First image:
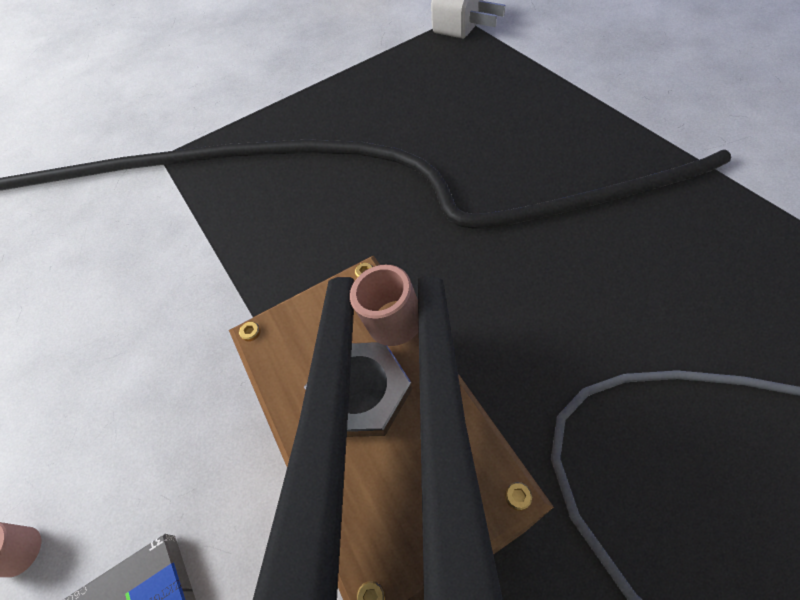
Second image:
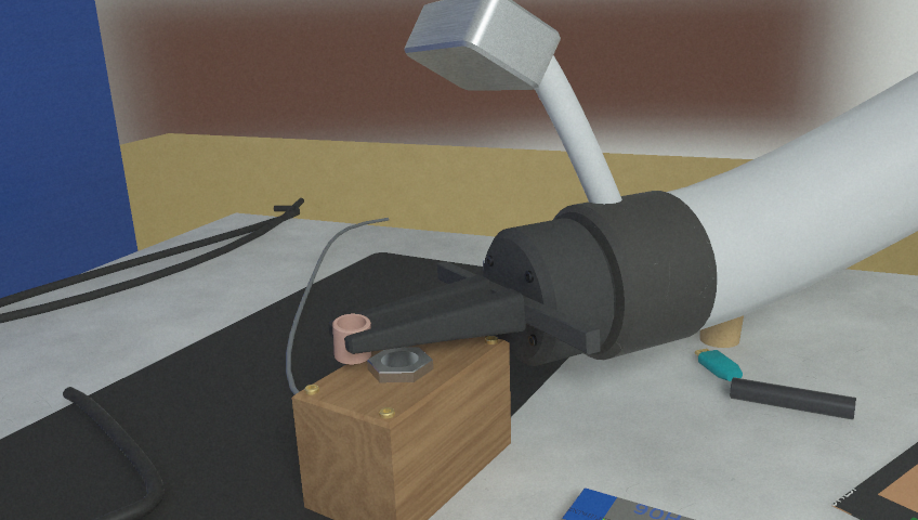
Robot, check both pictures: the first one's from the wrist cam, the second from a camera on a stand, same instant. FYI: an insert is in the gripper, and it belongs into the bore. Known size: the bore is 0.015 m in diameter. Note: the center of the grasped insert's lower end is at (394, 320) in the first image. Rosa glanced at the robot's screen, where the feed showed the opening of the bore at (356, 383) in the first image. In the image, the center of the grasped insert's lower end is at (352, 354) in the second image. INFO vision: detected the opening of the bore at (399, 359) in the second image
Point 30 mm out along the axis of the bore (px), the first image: (328, 323)
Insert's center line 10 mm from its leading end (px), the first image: (384, 299)
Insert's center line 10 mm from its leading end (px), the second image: (352, 332)
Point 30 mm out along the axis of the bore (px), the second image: (395, 288)
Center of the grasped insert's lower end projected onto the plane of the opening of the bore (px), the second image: (353, 359)
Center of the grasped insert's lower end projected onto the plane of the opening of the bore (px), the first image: (395, 324)
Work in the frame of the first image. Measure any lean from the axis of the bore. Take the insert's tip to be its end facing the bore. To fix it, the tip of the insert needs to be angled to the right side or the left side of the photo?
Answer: It needs to be angled to the left side.
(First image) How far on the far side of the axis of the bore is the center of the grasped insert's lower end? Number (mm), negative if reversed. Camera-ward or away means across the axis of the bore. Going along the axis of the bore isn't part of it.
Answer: 12.6
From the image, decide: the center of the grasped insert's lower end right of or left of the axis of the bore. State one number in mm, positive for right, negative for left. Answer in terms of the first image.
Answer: 14.0
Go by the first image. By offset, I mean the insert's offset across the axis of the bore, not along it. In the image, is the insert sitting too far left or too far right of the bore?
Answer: Right
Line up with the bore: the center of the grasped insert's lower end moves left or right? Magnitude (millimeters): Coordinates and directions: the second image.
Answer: Right, 18.4 mm
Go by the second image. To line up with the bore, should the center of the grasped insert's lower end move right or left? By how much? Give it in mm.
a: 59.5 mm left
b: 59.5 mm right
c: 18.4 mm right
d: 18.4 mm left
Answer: c
